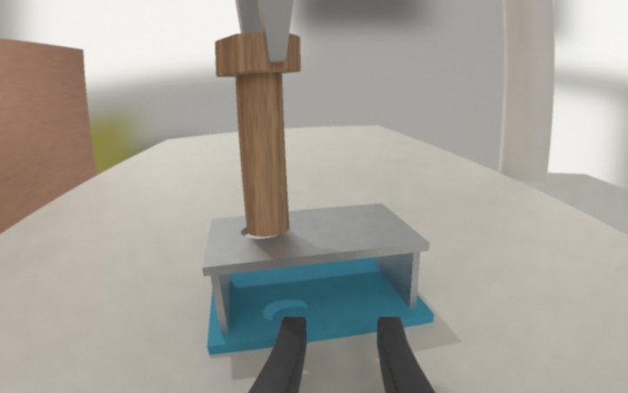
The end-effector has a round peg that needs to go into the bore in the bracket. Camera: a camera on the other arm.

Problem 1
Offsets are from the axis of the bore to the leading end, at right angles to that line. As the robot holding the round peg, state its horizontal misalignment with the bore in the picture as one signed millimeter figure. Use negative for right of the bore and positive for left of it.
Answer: -2.2 mm
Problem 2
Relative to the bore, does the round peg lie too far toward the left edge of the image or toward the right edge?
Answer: It lies too far toward the right edge.
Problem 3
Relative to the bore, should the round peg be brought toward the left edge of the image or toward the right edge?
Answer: It should be brought toward the left edge.
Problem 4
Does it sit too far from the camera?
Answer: No.
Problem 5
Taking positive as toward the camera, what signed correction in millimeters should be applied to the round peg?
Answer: -4.8 mm
